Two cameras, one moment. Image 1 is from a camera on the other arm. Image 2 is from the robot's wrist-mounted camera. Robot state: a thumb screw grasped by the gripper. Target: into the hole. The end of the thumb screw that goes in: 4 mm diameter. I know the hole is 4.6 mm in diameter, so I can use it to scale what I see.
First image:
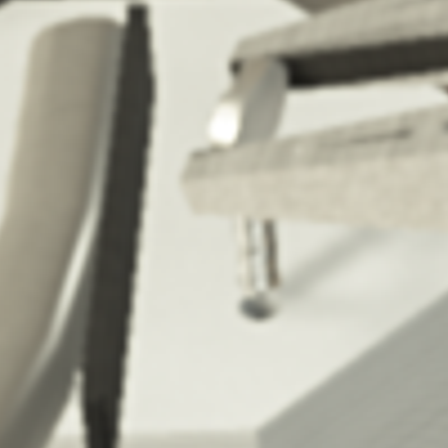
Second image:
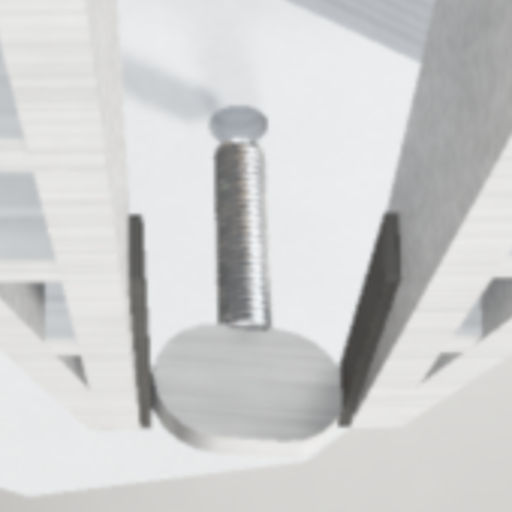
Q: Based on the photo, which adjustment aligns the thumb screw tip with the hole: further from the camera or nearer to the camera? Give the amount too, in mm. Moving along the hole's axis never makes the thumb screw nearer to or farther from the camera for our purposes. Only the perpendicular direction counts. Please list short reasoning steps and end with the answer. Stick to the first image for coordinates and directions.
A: The first image: leading end at [259, 285], hole at [260, 306]
The second image: leading end at [239, 153], hole at [238, 125]
Let g be the gap along the axis, d the offset away from the first image's camera, and s the offset to the right in the first image
s ≈ 0.1 mm
In the first image it looks 2.1 mm out along the axis: 0.74 g + 0.67 d = 2.1
In the second image it looks 0.0 mm across the axis (right is positive): -0.97 d - 0.25 s = 0.0
Solving: g = 2.9 mm, d = 0.0 mm
So: 0.0 mm

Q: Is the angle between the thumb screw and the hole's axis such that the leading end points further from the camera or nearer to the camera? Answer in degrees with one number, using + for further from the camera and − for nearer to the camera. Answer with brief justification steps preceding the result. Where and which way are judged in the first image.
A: If it were straight, the thumb screw would be seen about 48° from end-on
It's seen about 48° from end-on
Its back end leans 48 - 48 = 0°
So: 0

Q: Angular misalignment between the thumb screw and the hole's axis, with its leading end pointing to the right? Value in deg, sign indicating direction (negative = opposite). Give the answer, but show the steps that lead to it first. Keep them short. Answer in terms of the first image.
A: Leading end at [259, 285]
20 mm back along its center line: [248, 128]
If it were straight, that would be at [247, 128]
The difference has a component of 1.1 px to the right
At about 10.56 px/mm, that's 1.1 / 10.56 = 0.1 mm
Its back end leans asin(0.1 / 20) = 0° that way
So: 0
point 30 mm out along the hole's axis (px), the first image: [241, 68]
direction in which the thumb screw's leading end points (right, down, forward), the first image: [0.01, 0.76, 0.65]
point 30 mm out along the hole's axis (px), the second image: [249, 467]
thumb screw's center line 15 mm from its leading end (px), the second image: [244, 317]
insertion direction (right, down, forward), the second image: [0.00, -0.88, 0.48]
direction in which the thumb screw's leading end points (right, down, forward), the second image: [0.00, -0.88, 0.48]
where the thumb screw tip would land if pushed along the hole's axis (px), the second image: [238, 124]
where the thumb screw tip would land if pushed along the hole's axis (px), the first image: [261, 306]
